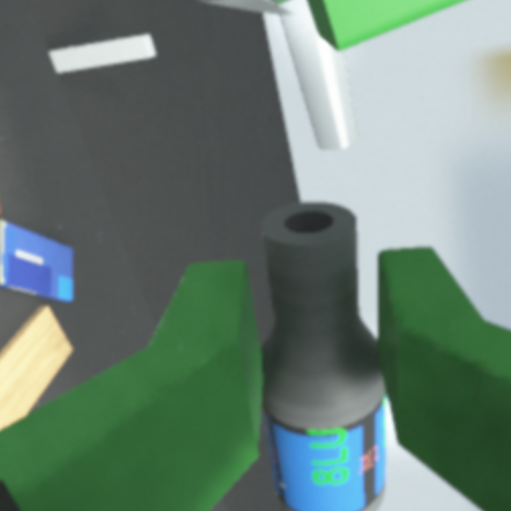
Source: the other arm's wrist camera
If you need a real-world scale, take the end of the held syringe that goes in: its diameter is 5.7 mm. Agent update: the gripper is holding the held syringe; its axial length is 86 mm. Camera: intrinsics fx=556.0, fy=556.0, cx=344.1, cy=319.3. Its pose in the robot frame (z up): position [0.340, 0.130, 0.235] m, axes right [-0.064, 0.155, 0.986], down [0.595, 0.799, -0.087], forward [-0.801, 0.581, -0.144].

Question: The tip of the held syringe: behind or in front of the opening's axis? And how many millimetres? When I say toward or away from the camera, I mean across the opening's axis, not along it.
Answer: 4.0 mm in front
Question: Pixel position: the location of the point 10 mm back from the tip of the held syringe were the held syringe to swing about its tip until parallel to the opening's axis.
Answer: x=333, y=42
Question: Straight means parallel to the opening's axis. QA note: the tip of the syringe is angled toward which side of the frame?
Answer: Right
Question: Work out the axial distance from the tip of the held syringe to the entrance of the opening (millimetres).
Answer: 11.4
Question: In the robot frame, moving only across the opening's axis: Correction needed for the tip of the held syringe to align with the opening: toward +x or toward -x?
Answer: -x
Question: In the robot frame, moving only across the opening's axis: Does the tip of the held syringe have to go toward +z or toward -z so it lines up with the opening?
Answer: -z
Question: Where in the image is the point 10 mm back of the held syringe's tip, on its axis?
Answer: x=316, y=44
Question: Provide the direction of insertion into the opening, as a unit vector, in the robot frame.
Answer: [0.00, 0.99, -0.12]
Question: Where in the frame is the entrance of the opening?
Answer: x=309, y=221
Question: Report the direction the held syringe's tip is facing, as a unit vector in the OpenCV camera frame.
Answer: [0.21, 0.78, 0.59]
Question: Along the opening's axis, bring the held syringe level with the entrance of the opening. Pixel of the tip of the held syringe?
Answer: x=342, y=234
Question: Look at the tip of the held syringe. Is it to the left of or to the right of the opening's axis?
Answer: right
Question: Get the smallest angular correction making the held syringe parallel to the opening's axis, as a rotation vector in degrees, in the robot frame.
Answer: [-10, 0, -1]
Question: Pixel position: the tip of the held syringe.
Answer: x=338, y=141
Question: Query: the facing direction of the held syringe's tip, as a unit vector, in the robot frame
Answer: [-0.02, 1.00, 0.06]
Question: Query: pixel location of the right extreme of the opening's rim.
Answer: x=334, y=220
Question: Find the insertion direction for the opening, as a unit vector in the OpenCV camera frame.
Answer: [0.04, 0.80, 0.59]
